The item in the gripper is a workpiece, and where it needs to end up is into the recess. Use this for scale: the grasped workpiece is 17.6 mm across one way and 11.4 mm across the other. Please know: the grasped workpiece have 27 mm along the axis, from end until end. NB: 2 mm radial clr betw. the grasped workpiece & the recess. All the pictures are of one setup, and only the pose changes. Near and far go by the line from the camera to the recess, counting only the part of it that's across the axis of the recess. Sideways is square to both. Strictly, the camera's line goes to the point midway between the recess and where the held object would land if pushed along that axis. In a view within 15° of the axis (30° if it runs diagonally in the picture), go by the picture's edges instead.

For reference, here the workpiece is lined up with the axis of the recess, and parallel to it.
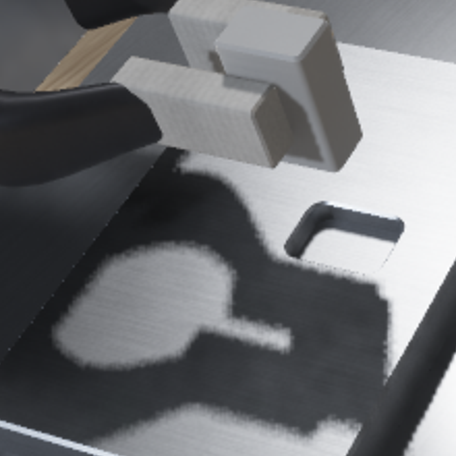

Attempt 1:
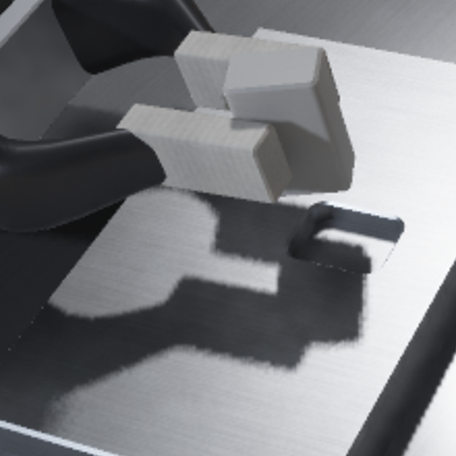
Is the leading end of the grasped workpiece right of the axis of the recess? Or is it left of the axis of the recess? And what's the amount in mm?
Left, 2.2 mm

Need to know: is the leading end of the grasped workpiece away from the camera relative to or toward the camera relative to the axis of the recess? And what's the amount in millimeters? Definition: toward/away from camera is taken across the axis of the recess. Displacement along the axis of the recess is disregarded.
Away, 7.3 mm
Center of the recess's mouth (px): (344, 236)
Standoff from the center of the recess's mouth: 11.4 mm

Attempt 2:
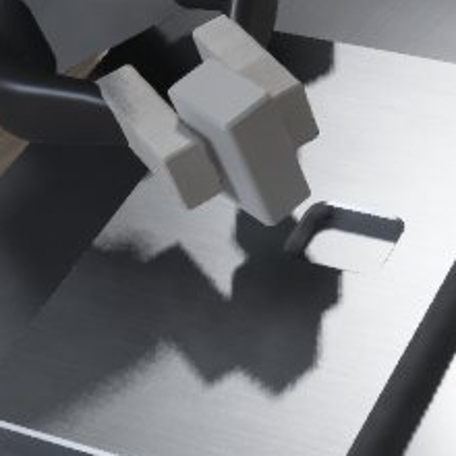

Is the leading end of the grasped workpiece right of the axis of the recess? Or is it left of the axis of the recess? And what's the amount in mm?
Left, 11.6 mm

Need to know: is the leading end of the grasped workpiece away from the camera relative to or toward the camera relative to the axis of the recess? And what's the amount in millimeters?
Away, 5.7 mm
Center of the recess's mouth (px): (344, 236)
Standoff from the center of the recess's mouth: 12.8 mm

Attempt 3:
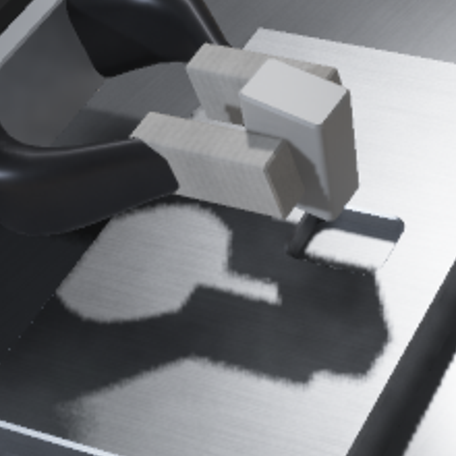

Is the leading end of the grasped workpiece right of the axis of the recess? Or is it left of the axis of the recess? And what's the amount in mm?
Left, 3.4 mm

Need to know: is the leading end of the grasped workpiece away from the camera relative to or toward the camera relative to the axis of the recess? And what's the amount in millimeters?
Away, 3.4 mm
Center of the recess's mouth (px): (344, 236)
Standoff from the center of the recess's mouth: 12.2 mm
